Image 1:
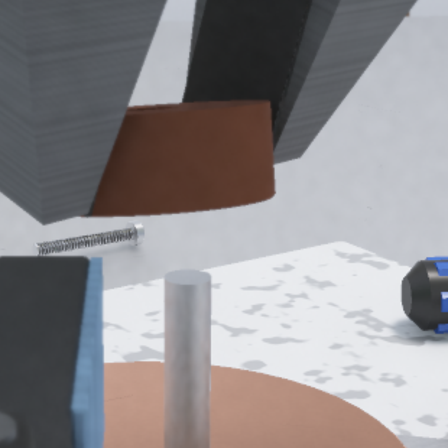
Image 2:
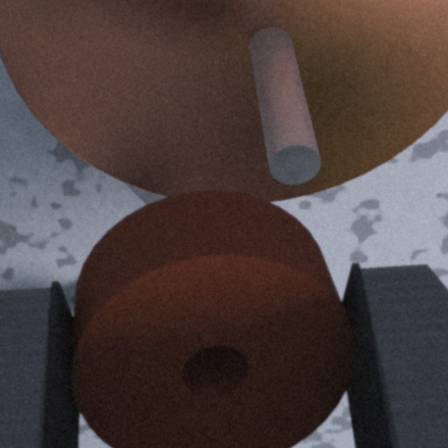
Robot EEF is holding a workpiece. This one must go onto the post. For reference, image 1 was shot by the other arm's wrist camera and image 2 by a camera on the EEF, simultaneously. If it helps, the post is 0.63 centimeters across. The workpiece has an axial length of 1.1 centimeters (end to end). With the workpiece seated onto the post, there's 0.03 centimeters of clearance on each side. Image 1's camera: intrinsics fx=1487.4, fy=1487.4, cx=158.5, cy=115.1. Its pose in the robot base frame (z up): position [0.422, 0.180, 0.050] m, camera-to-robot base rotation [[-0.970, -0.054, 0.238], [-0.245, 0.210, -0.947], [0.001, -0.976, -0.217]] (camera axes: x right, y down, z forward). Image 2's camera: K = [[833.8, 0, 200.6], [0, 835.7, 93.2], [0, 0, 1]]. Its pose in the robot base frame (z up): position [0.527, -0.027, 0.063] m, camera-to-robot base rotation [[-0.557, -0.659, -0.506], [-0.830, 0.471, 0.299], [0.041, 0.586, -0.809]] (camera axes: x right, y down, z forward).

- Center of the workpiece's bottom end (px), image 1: (157, 202)
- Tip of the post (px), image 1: (187, 277)
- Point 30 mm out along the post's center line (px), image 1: (189, 53)
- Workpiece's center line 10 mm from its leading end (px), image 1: (152, 120)
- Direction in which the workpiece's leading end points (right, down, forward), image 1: [0.06, 1.00, 0.04]
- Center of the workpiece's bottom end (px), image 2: (203, 297)
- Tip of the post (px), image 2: (295, 165)
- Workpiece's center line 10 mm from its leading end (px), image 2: (214, 361)
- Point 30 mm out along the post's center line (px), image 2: (337, 378)
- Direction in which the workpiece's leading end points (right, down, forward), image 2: [-0.11, -0.43, 0.89]
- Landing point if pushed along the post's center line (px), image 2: (198, 210)
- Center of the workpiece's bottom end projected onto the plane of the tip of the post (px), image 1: (157, 311)
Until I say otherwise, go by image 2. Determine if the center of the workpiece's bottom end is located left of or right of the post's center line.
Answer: Left
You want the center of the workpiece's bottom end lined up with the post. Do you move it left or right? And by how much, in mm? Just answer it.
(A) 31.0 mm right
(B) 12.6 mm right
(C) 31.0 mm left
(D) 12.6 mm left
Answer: B
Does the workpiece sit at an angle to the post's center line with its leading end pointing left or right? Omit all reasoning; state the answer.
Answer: Left
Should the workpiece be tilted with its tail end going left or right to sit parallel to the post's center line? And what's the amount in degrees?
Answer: 5° left
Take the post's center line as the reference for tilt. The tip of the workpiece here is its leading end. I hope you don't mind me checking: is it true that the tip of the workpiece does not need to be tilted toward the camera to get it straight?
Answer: No
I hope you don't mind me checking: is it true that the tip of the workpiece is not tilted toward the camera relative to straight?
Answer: Yes
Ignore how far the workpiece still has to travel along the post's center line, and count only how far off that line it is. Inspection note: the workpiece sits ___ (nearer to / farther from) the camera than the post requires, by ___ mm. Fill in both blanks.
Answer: Farther from, 5.6 mm
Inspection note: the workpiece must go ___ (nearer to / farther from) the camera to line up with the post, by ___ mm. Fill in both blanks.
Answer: Nearer to, 5.6 mm
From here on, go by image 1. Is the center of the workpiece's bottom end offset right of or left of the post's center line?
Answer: Left
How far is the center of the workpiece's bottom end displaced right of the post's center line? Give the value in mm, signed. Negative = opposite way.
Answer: -3.9
